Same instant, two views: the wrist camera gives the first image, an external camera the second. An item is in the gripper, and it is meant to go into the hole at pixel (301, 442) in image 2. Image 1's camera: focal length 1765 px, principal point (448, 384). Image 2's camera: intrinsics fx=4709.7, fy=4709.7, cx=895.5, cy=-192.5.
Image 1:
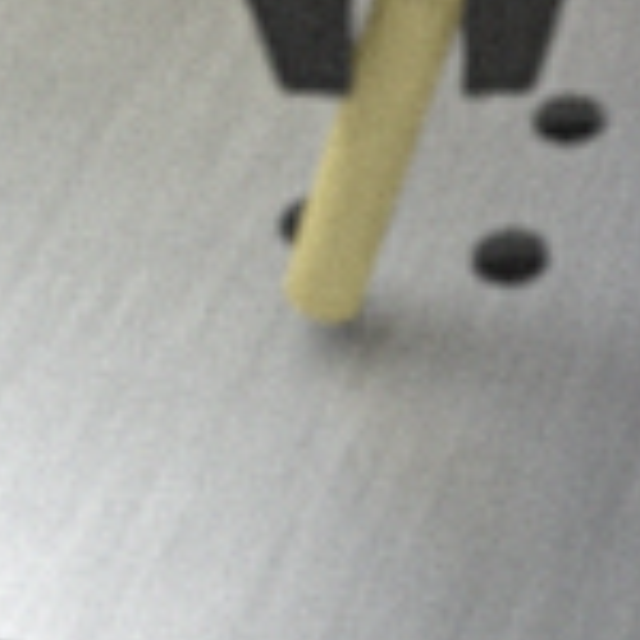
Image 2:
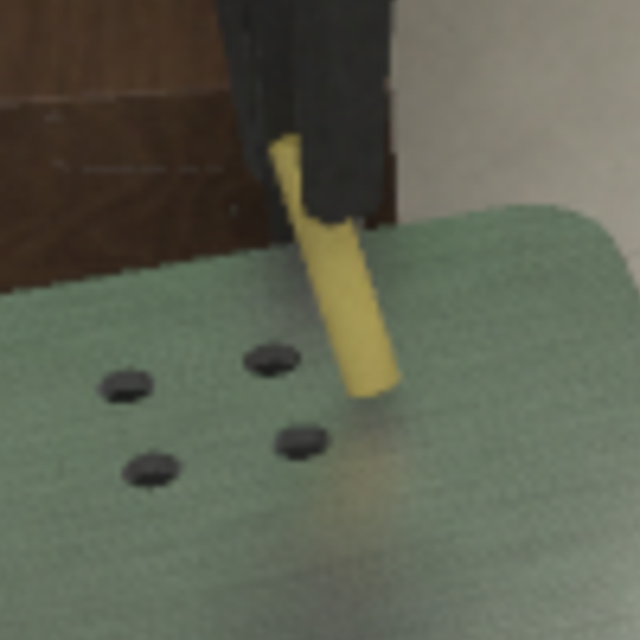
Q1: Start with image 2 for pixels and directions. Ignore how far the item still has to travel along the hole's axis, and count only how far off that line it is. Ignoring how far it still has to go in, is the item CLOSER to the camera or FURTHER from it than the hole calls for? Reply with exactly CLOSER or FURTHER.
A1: FURTHER
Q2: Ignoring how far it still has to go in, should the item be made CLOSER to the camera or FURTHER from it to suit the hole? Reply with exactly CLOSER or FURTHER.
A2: CLOSER
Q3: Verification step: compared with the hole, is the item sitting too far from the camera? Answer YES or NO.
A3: YES
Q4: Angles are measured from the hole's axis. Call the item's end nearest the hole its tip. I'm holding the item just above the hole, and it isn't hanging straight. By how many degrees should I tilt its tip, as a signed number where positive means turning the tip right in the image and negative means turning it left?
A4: -12.8°
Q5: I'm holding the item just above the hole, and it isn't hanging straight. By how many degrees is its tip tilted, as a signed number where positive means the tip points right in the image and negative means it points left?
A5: 12.8°
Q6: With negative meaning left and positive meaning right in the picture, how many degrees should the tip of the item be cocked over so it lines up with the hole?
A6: -12.8°
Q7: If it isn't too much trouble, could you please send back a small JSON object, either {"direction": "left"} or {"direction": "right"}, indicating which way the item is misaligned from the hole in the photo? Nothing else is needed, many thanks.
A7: {"direction": "right"}
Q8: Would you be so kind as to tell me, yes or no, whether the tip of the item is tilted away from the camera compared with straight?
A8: No
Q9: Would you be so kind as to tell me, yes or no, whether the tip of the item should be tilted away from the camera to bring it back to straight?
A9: Yes
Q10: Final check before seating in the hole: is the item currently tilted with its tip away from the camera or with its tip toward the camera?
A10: It is tilted with its tip 17.7° toward the camera.
